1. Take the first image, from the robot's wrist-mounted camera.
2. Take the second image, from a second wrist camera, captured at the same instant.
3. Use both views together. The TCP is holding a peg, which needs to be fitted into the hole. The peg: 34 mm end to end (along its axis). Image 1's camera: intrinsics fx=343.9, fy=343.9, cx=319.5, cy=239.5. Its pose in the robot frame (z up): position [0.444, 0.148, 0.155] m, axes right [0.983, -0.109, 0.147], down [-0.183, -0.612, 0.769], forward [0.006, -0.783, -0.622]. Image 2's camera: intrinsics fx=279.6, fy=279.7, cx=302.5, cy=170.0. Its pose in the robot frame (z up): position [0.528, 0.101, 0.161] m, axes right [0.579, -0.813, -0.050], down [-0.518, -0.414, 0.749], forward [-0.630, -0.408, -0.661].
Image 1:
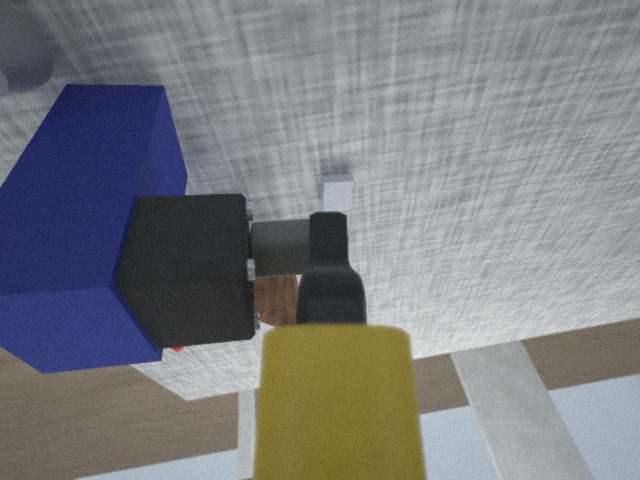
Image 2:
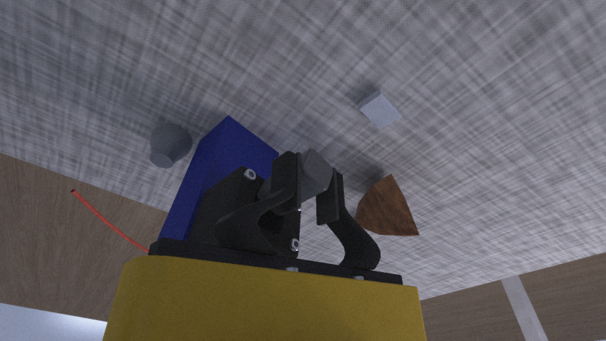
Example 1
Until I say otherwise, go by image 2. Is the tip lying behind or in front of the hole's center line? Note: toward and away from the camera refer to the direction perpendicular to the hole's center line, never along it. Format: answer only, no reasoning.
behind
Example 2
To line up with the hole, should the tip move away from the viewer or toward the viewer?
toward
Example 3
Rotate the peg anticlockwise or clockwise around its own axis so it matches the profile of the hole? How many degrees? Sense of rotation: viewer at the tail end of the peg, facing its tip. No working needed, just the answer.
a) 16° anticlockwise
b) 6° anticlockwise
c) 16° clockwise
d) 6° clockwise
a
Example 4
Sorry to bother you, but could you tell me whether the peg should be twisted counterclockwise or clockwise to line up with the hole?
Counterclockwise
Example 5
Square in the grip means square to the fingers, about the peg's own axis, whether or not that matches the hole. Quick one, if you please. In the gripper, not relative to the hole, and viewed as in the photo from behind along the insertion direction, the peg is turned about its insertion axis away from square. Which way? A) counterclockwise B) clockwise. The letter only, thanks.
B
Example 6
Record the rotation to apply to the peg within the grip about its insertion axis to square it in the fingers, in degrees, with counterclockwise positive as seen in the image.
+27°
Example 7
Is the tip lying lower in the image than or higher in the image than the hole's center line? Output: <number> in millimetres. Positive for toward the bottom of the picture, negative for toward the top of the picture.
-6.1
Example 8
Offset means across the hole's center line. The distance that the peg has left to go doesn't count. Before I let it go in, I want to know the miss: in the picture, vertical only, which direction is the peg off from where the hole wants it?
Up
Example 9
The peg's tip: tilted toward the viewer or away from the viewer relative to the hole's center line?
away
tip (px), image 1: [253, 249]
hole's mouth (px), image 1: [250, 270]
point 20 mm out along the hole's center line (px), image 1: [306, 266]
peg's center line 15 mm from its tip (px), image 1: [293, 247]
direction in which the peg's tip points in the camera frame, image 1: [-1.00, 0.07, -0.06]
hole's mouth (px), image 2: [269, 212]
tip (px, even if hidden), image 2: [273, 196]
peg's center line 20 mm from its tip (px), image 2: [298, 180]
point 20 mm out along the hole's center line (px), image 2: [297, 197]
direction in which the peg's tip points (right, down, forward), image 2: [-0.67, 0.43, 0.61]
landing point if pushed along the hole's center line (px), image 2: [271, 197]
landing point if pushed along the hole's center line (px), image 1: [250, 250]
